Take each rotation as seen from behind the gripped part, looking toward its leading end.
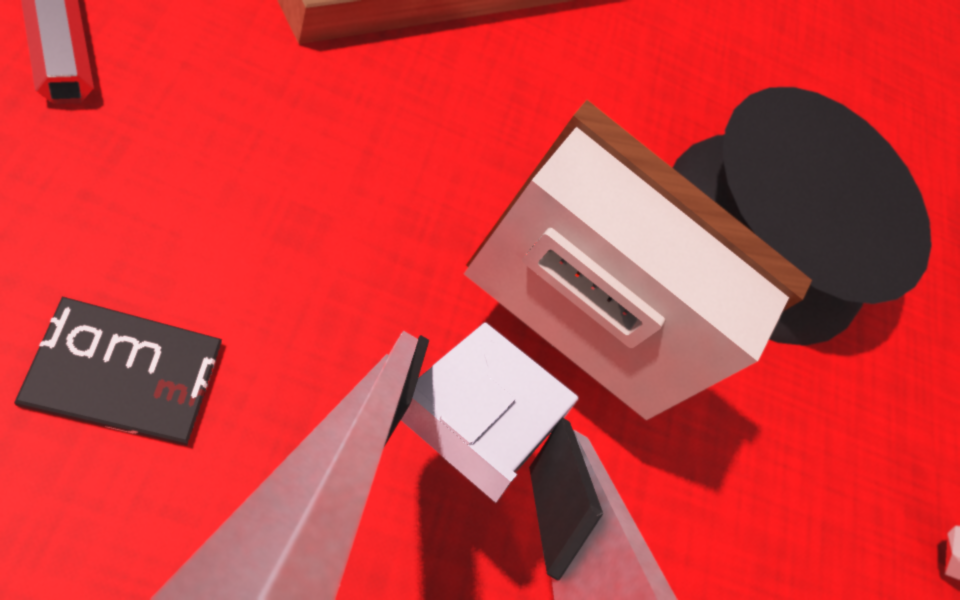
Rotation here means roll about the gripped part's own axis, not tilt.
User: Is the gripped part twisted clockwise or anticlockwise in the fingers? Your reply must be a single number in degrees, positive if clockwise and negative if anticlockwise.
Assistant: -6

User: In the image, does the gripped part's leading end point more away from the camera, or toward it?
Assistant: Away
